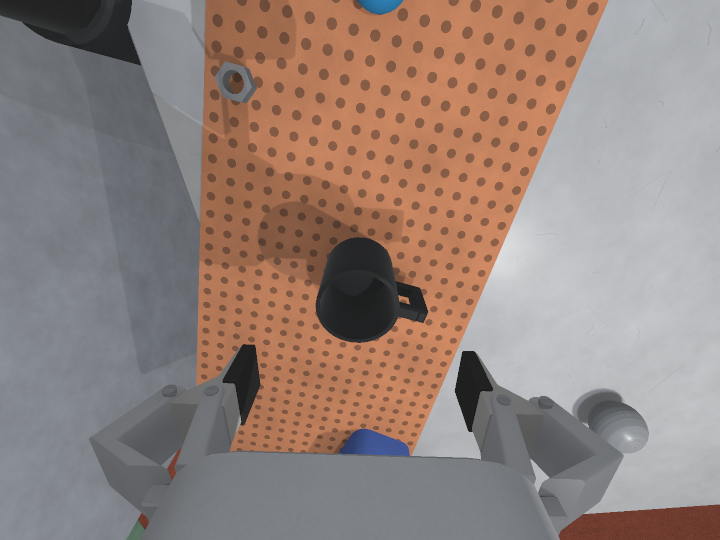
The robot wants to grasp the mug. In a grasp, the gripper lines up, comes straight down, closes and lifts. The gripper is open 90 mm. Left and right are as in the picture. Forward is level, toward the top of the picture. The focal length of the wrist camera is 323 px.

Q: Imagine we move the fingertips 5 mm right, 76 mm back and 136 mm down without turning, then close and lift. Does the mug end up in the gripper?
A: No.

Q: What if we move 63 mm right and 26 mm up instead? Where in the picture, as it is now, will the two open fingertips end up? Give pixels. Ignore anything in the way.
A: (404, 413) and (644, 421)

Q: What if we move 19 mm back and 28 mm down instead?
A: (278, 359) and (440, 364)

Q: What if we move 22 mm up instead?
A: (241, 404) and (473, 411)

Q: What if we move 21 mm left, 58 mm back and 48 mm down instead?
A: (259, 384) and (395, 388)
